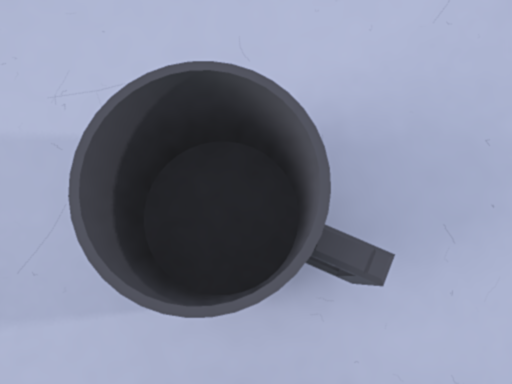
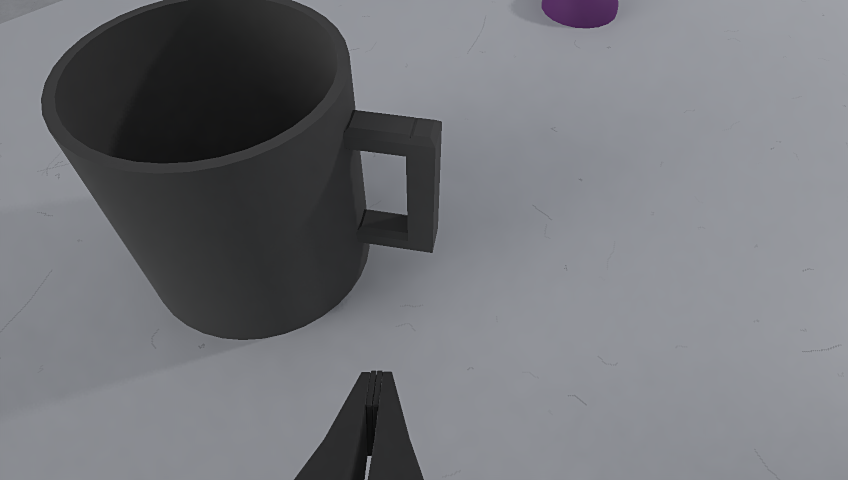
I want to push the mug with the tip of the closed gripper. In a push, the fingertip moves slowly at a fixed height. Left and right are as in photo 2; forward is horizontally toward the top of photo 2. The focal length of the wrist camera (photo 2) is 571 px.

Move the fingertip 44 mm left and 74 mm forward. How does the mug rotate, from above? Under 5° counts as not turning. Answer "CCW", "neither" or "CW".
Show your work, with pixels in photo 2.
The push goes from [377, 393] to [257, 181].
In photo 2, it goes mostly up.
The center of mass is at [258, 187]. Projected to the push's height, it's at [250, 163].
The push's line passes through the center of mass.
Pushing up, through the center of mass, slides it with almost no turn.
Answer: neither

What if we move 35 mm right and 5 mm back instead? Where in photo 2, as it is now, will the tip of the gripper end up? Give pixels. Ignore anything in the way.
[516, 412]

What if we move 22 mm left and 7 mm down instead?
[296, 403]

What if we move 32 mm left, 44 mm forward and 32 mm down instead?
[297, 309]

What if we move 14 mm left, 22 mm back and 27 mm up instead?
[293, 442]

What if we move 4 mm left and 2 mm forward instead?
[363, 386]

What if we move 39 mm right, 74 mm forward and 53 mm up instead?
[527, 41]

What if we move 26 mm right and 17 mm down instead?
[475, 419]
